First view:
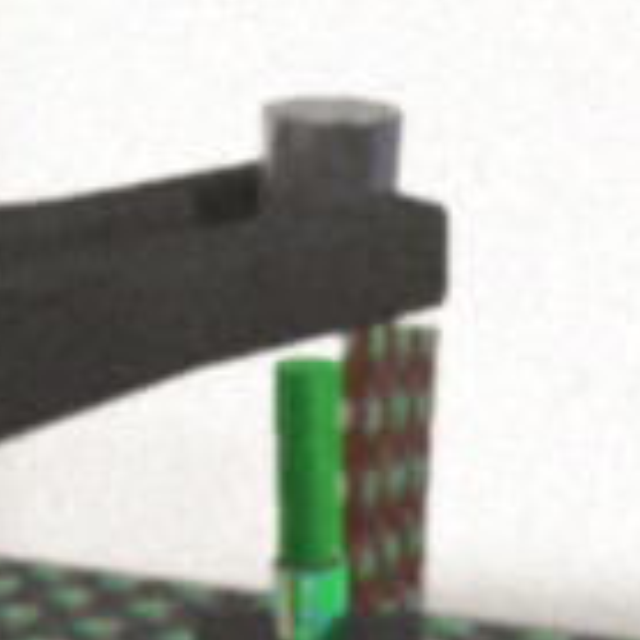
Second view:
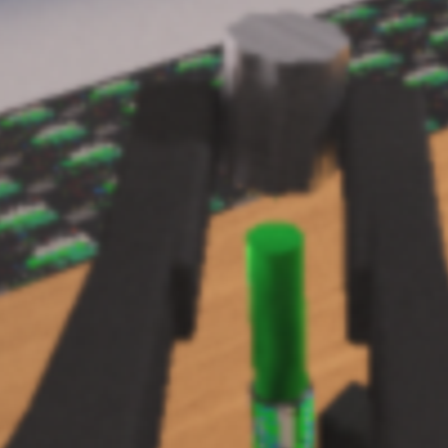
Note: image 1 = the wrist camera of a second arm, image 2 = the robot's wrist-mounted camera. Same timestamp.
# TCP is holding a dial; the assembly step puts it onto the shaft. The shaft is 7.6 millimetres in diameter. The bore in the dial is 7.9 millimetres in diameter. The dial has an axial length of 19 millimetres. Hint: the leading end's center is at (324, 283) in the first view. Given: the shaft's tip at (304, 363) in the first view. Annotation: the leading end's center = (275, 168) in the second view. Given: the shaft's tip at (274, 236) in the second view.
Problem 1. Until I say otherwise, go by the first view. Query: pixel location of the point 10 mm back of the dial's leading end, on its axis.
(329, 192)
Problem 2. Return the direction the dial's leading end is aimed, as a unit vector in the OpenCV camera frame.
[-0.02, 0.83, 0.55]
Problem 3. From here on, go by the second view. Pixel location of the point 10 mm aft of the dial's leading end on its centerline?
(282, 99)
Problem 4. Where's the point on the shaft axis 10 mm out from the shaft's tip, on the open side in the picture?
(271, 169)
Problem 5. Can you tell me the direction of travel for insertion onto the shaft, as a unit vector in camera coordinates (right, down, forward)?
[0.04, 0.90, 0.44]
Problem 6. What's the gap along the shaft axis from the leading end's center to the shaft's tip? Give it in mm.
8.7 mm
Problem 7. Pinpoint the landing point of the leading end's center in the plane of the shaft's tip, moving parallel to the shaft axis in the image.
(278, 225)
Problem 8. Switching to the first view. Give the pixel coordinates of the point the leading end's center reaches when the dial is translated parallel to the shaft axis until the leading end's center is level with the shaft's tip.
(325, 359)
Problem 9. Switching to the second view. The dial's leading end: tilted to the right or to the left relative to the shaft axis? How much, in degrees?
left, 6.5°
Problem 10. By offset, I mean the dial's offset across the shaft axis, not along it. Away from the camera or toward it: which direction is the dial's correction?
Toward the camera.
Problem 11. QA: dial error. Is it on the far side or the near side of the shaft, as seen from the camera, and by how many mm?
Far side, 2.6 mm
